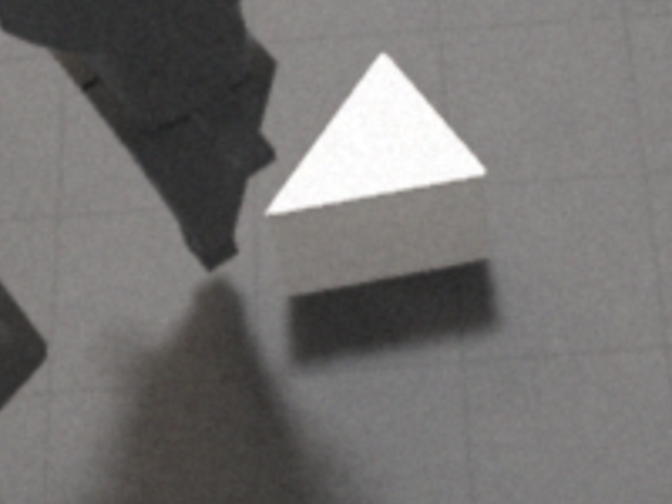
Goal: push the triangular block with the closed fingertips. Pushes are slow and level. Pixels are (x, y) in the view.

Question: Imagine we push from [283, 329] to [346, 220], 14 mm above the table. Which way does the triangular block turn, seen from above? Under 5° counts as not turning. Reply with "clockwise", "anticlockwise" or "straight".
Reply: clockwise
